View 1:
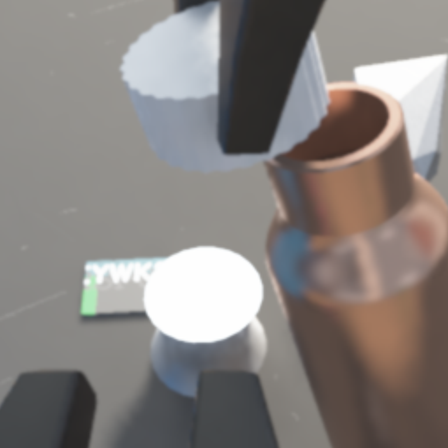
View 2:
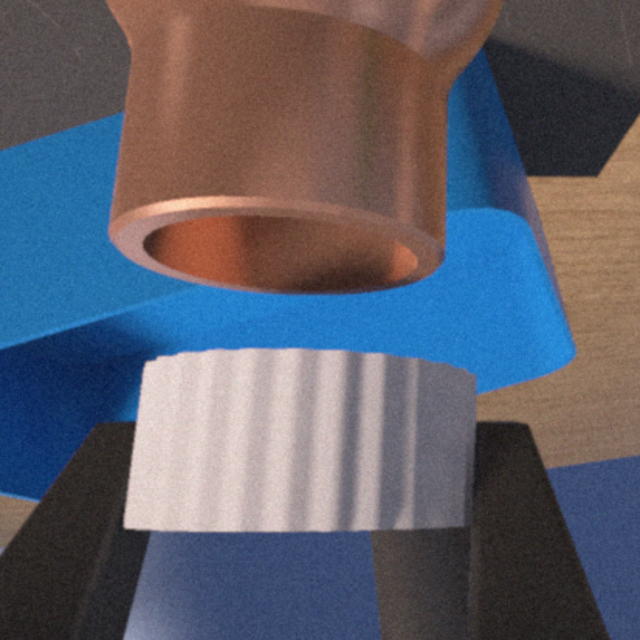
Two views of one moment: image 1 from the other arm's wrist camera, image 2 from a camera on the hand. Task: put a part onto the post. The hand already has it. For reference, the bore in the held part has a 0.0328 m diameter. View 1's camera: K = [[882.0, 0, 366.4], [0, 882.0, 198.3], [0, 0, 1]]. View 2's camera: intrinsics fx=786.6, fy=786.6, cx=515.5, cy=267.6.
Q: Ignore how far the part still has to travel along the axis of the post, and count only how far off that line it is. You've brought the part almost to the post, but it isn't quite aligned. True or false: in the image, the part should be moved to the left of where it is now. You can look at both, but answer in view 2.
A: True
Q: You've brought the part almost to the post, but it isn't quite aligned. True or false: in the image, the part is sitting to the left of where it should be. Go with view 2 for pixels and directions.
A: False
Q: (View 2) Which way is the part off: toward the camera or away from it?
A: Away from the camera, 17.2 mm.
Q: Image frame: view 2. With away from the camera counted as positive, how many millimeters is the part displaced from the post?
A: 17.2 mm
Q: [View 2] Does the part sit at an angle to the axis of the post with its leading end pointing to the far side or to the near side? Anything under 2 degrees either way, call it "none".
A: none
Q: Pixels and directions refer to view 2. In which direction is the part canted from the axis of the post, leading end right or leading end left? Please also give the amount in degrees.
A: Right, 1 degree
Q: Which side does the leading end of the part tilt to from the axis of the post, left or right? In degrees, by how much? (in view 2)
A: Right, 1 degree
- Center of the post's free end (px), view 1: (329, 123)
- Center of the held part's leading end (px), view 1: (239, 114)
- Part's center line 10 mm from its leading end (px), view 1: (225, 73)
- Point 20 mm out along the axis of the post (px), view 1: (309, 42)
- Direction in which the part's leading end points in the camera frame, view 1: [0.17, 0.76, 0.63]
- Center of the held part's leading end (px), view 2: (318, 376)
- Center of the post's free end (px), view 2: (285, 259)
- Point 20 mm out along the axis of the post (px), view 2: (270, 465)
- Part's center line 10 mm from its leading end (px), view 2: (312, 463)
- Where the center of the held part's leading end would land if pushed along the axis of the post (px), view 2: (322, 300)
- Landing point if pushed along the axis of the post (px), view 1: (250, 150)
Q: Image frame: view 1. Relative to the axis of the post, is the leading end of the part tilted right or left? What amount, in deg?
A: 0 degrees
